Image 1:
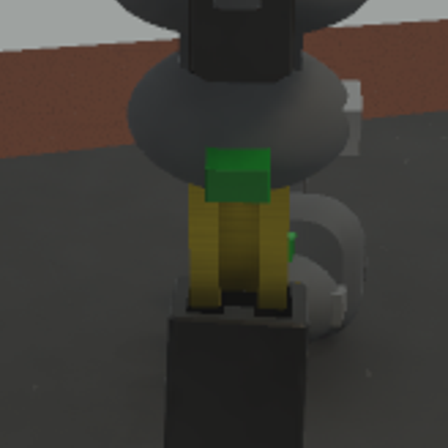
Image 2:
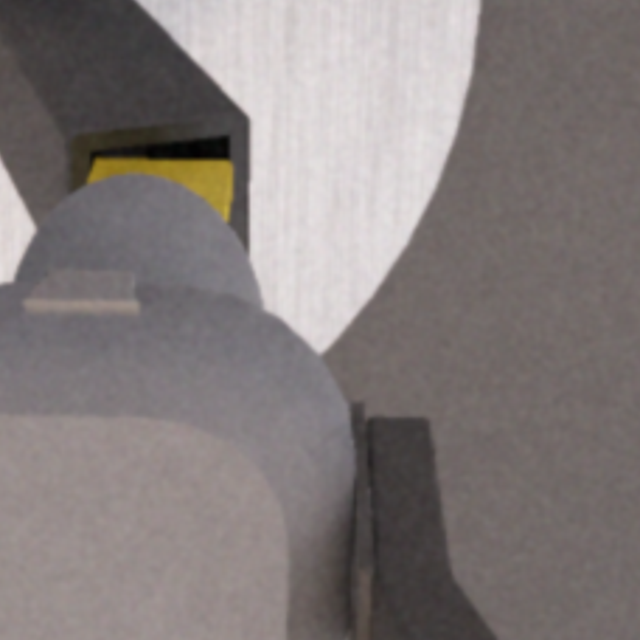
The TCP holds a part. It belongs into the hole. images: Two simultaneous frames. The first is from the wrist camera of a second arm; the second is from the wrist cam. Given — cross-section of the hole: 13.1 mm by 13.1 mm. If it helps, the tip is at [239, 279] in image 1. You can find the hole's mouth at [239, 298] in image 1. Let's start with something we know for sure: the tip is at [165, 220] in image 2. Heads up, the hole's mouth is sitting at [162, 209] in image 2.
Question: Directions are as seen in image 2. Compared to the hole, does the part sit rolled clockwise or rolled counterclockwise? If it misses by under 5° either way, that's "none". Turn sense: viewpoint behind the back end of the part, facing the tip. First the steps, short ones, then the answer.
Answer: Across its tip, its midline runs from [102, 219] to [228, 221]
Matched to the hole, that would run from [102, 219] to [228, 221]
So it's rolled about 0°
=> none
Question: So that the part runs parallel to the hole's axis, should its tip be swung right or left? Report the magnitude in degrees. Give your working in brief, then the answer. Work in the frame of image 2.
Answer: Tip at [165, 220]
50 mm back along its center line: [92, 541]
If it were straight, that would be at [388, 536]
The difference has a component of 284.5 px left
At about 15.94 px/mm, that's 284.5 / 15.94 = 17.8 mm
Its back end leans asin(17.8 / 50) = 21° that way, so its tip points right
=> Left, 21°
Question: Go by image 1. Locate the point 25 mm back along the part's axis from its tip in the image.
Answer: [240, 112]
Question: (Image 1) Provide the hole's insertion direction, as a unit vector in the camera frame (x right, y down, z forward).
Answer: [-0.03, 0.98, 0.19]
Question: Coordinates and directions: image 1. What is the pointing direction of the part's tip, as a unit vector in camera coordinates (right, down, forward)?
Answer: [0.02, 0.85, 0.52]
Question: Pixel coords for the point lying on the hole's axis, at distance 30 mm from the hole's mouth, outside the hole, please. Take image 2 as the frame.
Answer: [272, 365]
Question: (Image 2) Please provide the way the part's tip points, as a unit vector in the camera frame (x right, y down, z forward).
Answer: [0.01, -0.35, 0.94]
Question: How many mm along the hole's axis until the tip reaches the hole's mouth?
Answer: 2.7 mm
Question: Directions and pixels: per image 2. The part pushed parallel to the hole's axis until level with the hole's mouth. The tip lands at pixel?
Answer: [156, 208]
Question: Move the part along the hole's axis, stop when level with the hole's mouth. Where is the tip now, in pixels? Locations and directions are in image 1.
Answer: [238, 300]
